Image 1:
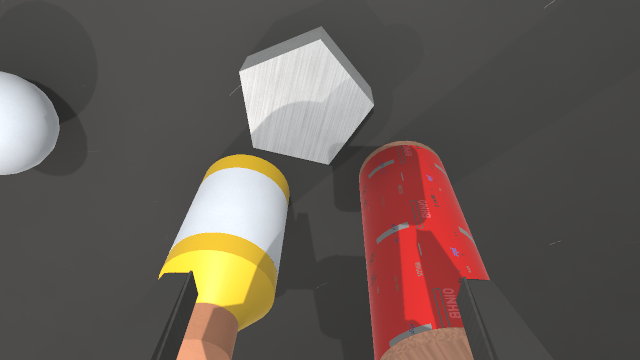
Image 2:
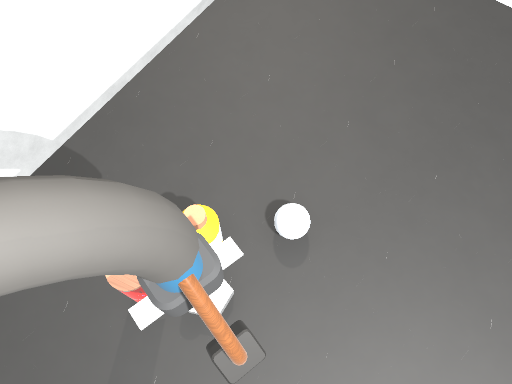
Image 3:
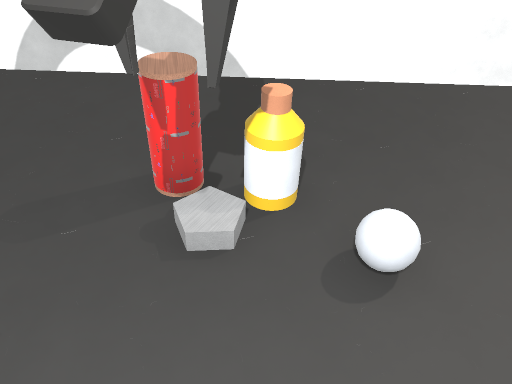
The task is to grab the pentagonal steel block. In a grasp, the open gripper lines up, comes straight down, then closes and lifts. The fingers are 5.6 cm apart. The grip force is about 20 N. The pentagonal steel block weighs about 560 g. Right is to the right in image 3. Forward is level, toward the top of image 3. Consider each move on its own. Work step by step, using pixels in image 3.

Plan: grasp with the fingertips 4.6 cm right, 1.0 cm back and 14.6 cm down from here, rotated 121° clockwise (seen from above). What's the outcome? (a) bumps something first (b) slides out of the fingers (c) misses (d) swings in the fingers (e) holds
Open fingertips: (212, 255) and (260, 226)
Their height above the table: 1.1 cm
Way in: the body of the gripper hits the can at (182, 72).
Answer: a

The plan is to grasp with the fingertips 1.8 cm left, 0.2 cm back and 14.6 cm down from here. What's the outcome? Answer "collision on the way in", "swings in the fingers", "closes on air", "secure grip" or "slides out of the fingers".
Open fingertips: (139, 225) and (195, 239)
Their height above the table: 1.1 cm
Way in: a finger hits the pentagonal steel block at (193, 232).
Answer: collision on the way in
